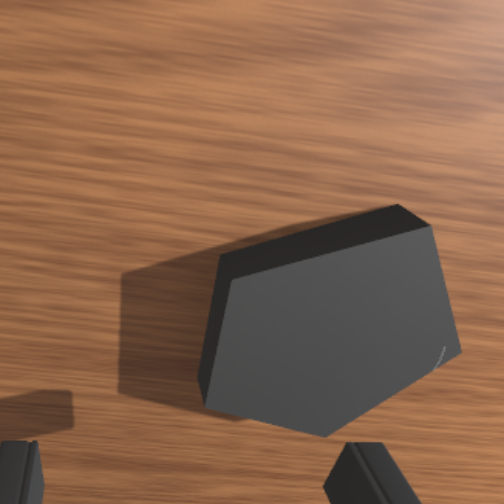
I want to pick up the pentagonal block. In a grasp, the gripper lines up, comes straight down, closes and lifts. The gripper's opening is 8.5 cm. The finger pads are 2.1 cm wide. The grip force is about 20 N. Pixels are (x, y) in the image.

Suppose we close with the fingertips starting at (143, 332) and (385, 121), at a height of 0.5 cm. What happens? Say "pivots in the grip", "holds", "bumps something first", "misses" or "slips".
slips
